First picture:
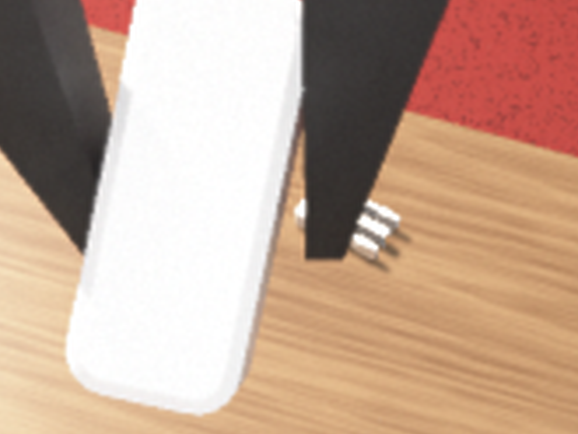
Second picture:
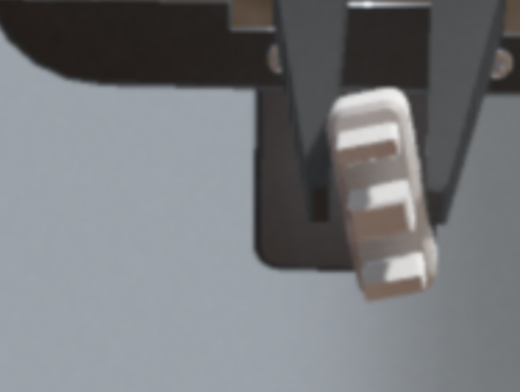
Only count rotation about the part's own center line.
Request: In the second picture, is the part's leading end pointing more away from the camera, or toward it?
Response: toward
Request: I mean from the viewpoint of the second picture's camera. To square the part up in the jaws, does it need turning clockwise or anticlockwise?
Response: clockwise
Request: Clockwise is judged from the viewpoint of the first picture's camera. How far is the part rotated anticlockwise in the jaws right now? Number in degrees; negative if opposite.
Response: -13
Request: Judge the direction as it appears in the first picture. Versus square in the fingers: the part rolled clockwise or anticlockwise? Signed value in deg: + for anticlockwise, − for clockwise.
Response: -13
